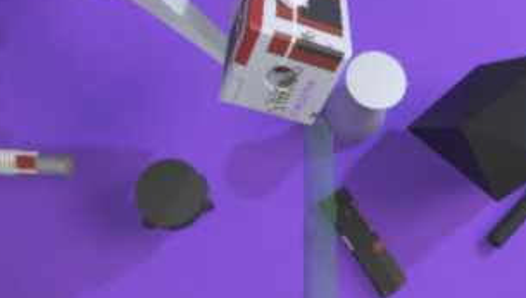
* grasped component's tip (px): (318, 119)
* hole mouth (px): (280, 78)
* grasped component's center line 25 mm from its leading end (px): (319, 175)
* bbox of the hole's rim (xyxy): [266, 67, 295, 89]
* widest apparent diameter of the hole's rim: 29 px
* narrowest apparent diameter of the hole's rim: 22 px
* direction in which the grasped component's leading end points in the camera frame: [-0.01, -0.77, 0.64]
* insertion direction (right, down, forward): [-0.02, -0.79, 0.61]
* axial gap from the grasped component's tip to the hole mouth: 26 mm
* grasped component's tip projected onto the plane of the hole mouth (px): (317, 70)
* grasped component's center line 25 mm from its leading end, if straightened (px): (320, 177)
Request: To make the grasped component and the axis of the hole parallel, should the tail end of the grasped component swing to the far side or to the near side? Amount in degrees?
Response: 2° to the far side
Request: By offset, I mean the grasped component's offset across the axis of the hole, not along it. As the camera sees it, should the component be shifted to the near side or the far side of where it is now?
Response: the far side
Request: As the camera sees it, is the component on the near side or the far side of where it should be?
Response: the near side
